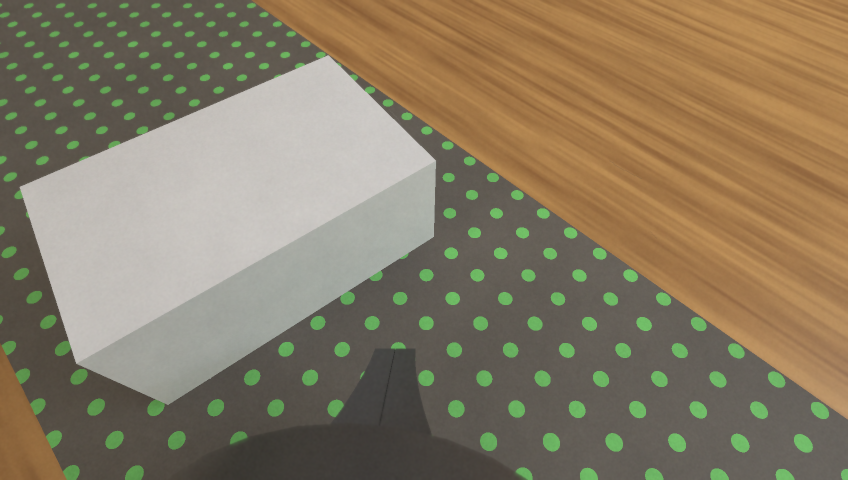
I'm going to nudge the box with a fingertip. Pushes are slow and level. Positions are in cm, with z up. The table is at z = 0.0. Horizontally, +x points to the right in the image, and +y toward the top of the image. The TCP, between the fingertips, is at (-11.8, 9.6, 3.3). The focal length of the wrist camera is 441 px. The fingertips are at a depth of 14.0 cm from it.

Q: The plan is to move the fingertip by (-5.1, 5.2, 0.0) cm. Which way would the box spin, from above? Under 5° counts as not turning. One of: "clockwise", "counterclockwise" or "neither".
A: neither
